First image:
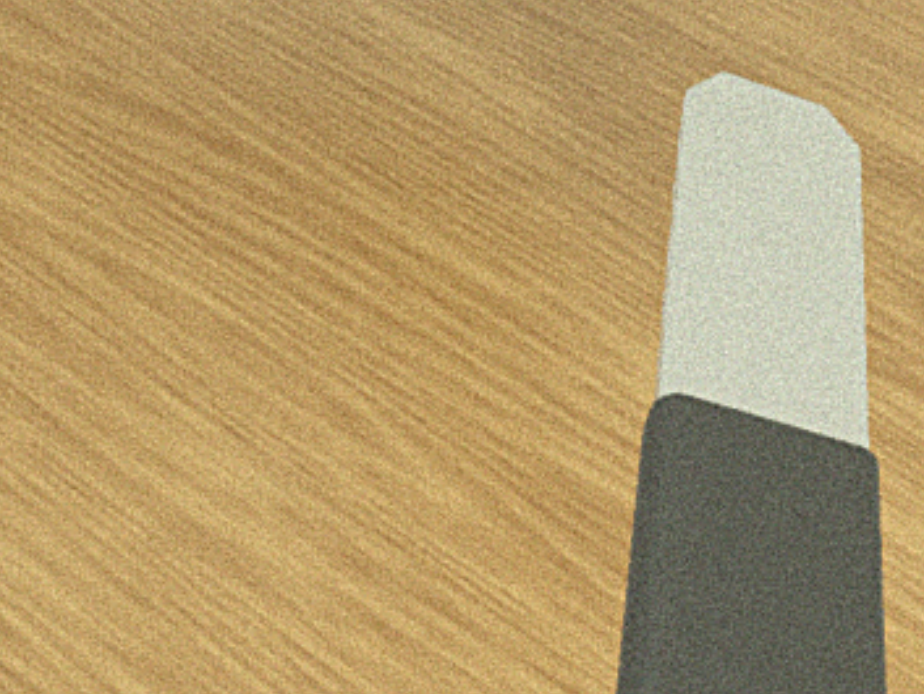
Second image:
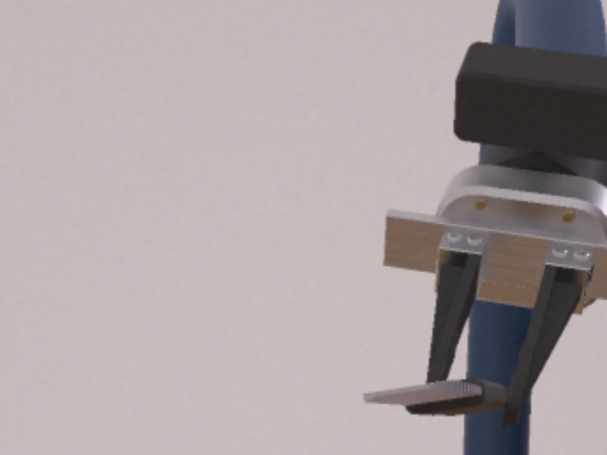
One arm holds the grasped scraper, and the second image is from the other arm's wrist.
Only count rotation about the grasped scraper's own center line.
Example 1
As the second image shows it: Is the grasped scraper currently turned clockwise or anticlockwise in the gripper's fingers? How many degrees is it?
anticlockwise, 19°
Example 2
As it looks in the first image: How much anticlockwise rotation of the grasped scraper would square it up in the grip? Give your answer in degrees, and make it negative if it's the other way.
19
